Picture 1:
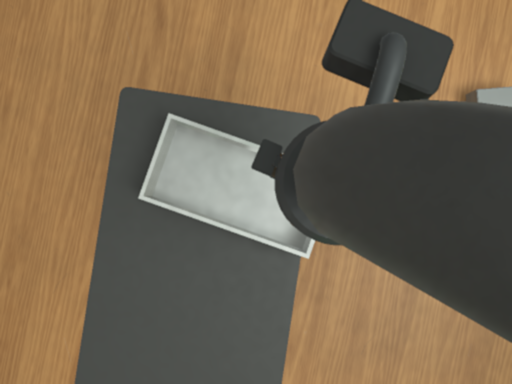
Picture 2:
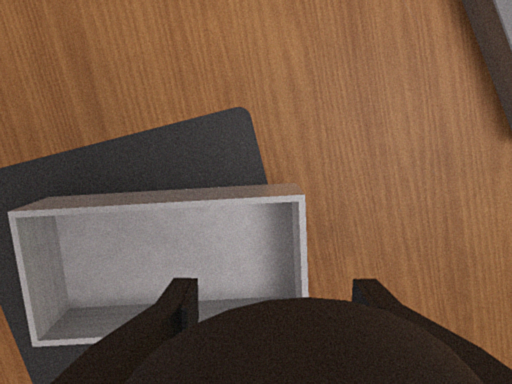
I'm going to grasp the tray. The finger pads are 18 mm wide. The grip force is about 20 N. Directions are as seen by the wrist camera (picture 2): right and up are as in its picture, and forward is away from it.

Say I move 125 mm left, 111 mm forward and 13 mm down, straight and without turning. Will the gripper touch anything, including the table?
Yes
